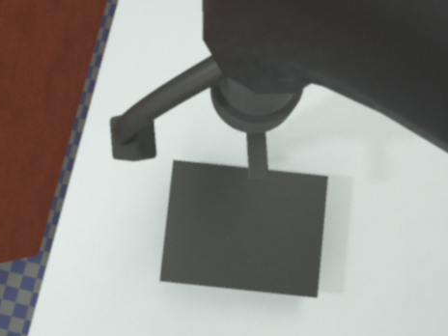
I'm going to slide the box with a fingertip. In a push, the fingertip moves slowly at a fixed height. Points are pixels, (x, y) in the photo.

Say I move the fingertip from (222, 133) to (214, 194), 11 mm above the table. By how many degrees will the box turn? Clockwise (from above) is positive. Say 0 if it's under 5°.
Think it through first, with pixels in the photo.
In the photo, it goes mostly down.
The center of mass is at (242, 227).
The push's line passes left of the center of mass.
Pushing down, left of the center of mass, turns it counterclockwise.
Answer: -16
